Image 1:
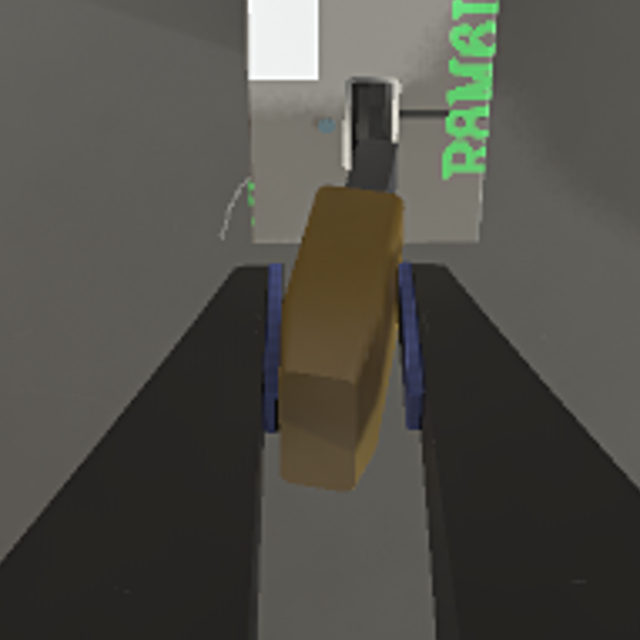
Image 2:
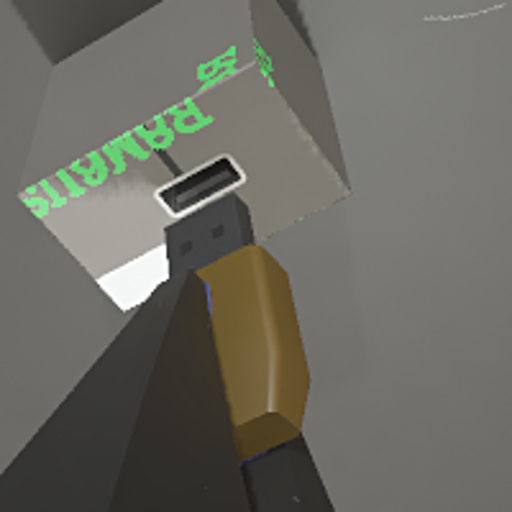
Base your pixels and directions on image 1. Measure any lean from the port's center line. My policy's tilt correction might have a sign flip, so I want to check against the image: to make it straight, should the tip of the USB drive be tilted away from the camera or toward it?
The tip should be tilted toward the camera.
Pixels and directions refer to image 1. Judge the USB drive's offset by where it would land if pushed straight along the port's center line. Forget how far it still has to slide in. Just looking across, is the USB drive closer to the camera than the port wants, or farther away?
farther away
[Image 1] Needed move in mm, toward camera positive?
1 mm
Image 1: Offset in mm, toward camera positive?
-1 mm
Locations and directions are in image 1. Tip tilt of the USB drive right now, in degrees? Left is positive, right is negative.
-11°
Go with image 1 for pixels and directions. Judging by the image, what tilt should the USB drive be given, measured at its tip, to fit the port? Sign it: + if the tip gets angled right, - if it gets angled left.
-11°
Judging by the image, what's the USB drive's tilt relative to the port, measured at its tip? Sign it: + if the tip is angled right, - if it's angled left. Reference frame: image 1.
11°
